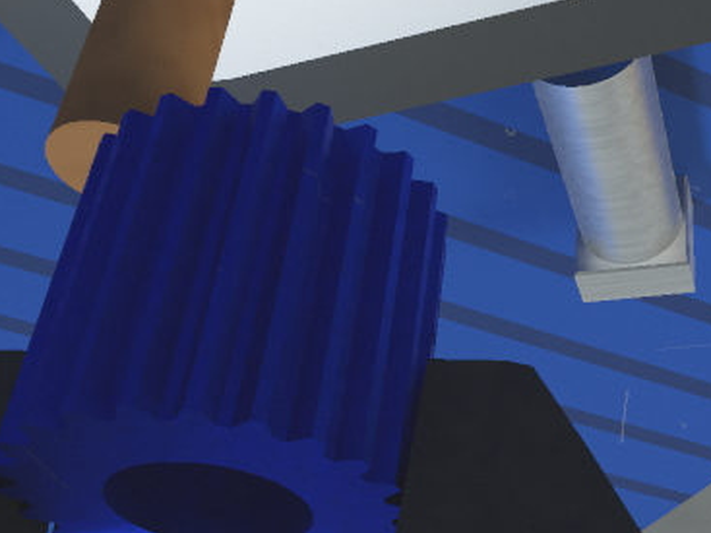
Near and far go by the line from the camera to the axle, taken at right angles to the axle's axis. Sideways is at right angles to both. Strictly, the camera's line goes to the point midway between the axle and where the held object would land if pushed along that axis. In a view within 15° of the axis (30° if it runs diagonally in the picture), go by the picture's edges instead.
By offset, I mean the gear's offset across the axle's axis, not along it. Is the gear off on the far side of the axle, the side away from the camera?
No
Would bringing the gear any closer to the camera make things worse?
Yes
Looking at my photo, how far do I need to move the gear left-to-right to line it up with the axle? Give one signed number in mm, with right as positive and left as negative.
-11.9 mm
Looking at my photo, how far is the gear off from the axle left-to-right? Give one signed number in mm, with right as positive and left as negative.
+11.9 mm
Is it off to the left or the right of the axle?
right
